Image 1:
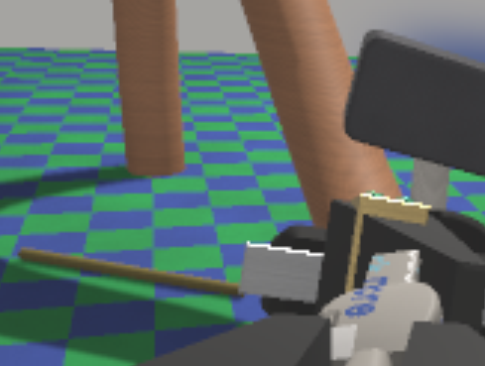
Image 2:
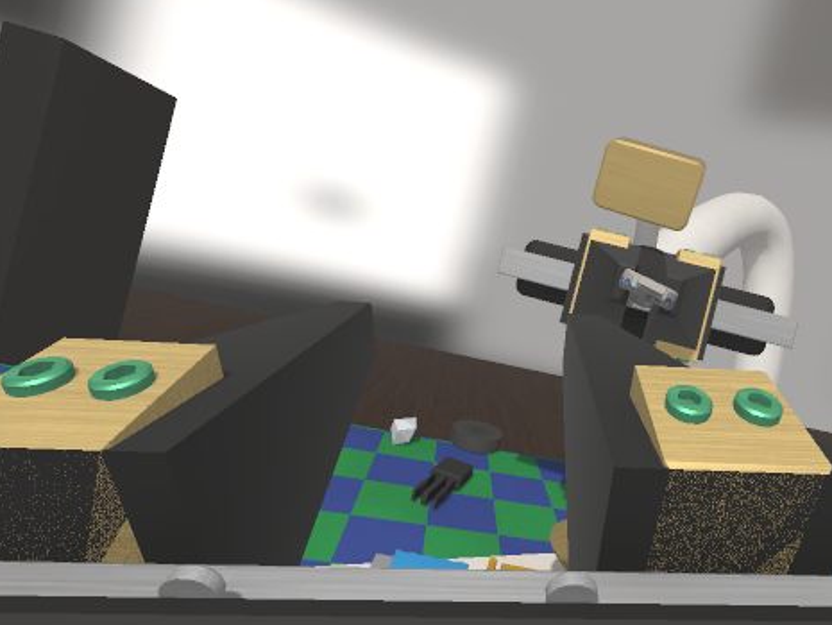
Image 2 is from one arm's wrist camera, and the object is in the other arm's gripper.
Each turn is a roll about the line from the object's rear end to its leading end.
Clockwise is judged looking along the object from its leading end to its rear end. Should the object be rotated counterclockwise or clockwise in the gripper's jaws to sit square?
counterclockwise
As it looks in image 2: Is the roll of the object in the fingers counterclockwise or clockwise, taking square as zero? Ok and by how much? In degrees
clockwise, 12°
